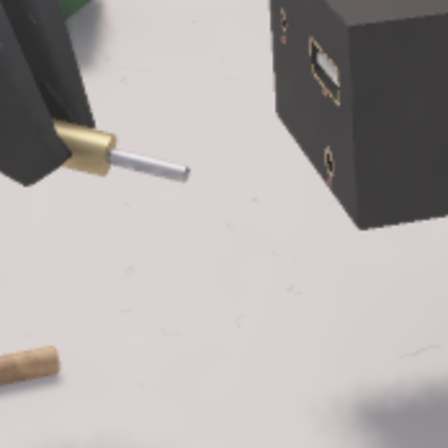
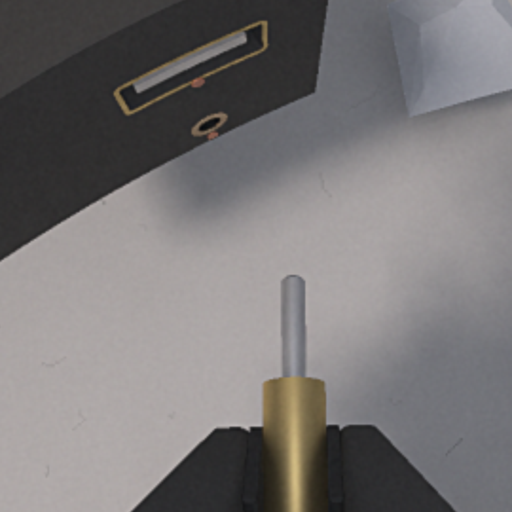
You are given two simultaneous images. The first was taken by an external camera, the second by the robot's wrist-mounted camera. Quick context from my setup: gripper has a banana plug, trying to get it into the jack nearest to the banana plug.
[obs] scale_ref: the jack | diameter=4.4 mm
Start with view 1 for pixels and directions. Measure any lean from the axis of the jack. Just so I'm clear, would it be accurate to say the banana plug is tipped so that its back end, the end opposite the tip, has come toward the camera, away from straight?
No

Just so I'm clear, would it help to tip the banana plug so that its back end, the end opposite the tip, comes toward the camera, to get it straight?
Yes

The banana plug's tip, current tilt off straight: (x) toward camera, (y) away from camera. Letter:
x

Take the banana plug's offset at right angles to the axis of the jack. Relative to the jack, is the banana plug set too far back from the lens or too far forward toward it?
Too far forward toward the lens, 0.7 mm.

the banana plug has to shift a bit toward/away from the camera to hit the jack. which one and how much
away, 0.7 mm

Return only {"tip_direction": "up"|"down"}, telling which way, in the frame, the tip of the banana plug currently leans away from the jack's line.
{"tip_direction": "down"}

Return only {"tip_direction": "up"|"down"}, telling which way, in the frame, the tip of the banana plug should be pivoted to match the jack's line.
{"tip_direction": "up"}

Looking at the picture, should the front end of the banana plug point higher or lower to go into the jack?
higher

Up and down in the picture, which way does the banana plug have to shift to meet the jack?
Down

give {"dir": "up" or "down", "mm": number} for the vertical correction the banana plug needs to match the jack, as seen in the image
{"dir": "down", "mm": 2.0}
